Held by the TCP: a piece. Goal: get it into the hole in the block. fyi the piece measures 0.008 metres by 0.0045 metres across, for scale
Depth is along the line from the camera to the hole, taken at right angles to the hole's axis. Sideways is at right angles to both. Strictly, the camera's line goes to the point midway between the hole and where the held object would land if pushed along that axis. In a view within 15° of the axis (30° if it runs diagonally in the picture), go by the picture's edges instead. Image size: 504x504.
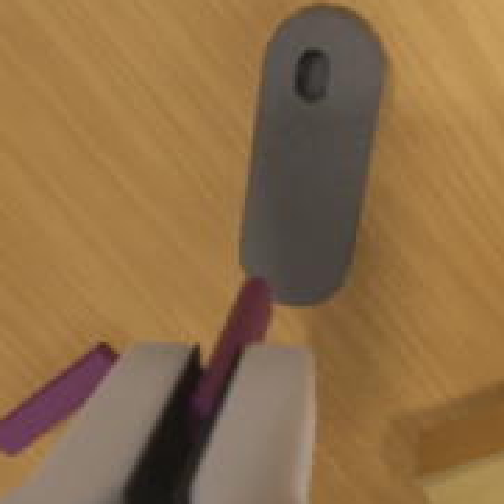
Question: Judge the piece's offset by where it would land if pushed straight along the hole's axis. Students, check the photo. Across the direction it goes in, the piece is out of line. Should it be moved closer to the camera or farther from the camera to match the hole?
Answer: Closer
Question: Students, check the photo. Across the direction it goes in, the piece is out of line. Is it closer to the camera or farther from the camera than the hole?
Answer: Farther
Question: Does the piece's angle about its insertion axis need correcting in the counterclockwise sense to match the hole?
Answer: No.
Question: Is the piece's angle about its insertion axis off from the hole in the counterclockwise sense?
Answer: Yes.
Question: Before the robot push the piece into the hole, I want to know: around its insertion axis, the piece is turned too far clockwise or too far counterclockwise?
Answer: Too far counterclockwise
